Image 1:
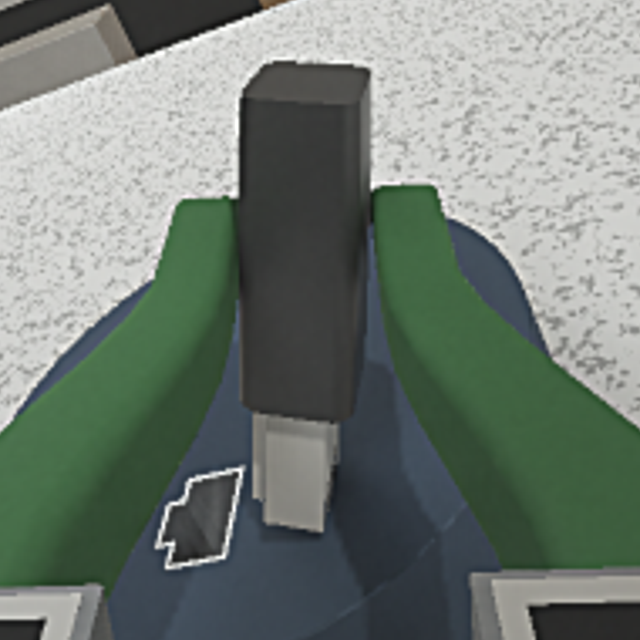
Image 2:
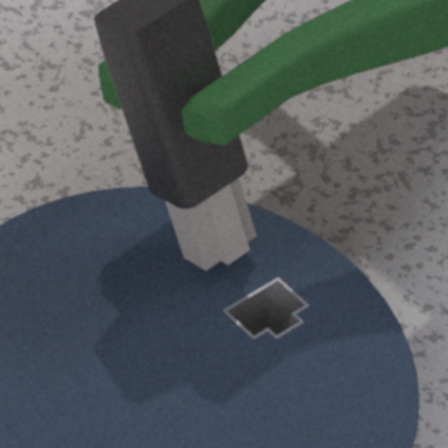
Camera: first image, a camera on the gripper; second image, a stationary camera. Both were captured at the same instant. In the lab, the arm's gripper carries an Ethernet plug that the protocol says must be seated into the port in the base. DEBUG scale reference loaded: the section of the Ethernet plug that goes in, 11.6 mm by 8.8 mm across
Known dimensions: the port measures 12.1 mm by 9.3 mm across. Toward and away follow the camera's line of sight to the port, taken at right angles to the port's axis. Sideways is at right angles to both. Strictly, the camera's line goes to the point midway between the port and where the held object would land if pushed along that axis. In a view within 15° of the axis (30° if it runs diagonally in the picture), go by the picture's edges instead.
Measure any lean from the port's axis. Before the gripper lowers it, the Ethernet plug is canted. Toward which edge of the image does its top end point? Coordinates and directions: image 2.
Left
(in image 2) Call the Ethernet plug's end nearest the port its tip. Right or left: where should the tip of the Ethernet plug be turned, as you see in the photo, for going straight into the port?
left
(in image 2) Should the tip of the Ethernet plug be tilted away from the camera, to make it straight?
Yes
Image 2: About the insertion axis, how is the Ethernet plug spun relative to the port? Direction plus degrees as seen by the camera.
CW 3°
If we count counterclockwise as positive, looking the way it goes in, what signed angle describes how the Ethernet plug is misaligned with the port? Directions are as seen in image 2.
-3°
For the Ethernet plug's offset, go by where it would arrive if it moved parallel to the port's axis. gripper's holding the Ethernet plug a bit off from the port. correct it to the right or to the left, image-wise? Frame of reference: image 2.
to the right
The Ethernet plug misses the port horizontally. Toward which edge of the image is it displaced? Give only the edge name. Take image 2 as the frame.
left
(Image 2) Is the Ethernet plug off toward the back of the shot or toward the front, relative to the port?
Toward the back
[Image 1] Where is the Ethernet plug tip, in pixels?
(303, 491)
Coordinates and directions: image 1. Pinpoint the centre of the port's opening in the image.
(206, 516)
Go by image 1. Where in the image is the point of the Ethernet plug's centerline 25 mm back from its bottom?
(305, 299)
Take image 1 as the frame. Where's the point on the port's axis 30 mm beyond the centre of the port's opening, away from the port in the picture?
(96, 327)
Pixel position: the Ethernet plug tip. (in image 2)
(220, 248)
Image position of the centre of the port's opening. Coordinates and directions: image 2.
(266, 308)
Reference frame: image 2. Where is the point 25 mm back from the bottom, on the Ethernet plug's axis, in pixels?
(184, 133)
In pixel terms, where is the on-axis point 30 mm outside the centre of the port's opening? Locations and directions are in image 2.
(292, 188)
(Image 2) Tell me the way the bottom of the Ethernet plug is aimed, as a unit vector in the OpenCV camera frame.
[0.35, 0.74, 0.58]
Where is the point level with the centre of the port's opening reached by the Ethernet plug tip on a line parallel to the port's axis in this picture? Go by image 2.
(219, 255)
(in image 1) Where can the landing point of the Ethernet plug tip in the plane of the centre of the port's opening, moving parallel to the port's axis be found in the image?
(310, 504)
